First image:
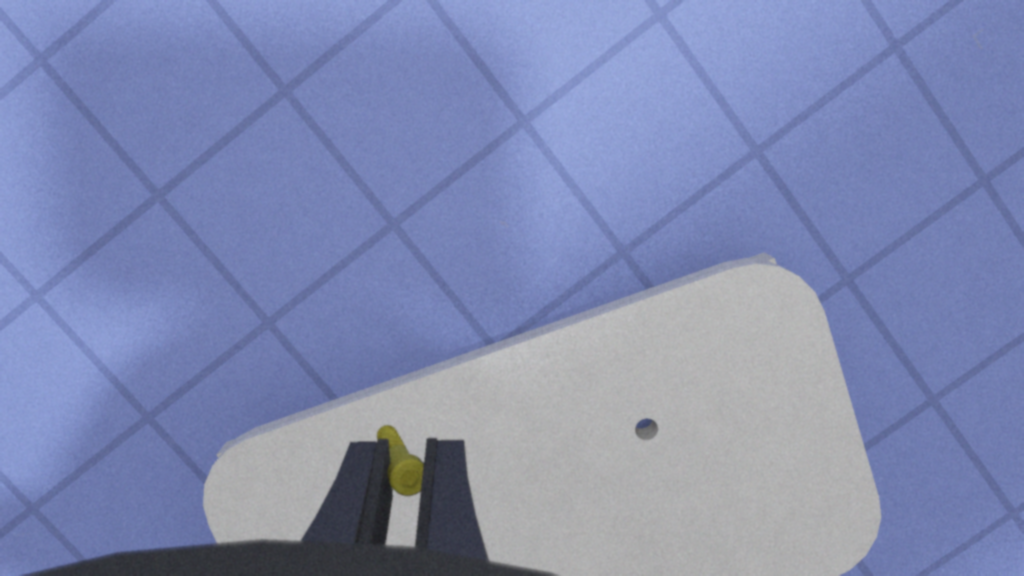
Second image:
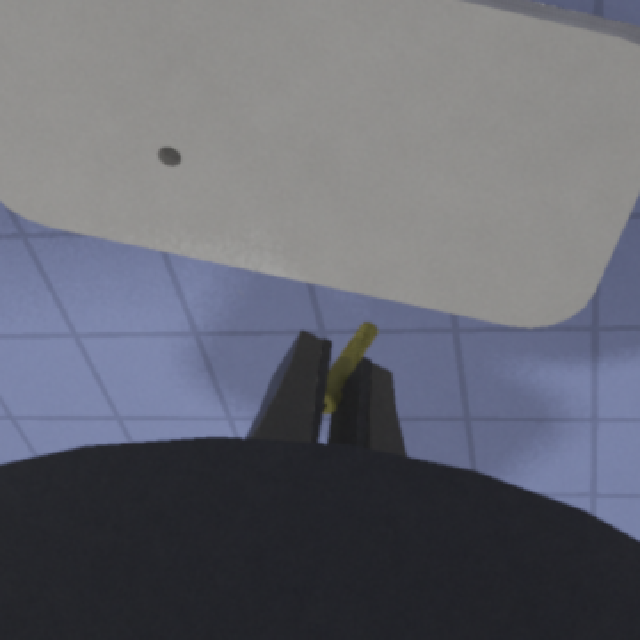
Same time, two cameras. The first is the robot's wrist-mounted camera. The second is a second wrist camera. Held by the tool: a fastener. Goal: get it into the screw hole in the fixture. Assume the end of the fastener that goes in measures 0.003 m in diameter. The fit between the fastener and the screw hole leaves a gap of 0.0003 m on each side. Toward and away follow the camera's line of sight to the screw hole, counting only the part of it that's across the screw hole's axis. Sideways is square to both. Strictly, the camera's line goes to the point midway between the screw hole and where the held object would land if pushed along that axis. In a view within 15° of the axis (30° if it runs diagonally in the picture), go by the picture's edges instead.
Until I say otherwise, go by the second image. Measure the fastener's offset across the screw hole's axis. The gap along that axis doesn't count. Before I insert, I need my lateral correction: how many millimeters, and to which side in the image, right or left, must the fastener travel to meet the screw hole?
36.6 mm, left

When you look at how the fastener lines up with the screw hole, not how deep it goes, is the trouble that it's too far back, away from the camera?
Yes

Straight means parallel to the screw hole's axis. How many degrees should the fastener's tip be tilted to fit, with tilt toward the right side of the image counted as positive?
-16°

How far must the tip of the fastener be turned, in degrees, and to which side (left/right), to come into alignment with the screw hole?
16 degrees, left

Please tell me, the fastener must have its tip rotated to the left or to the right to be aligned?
To the left.
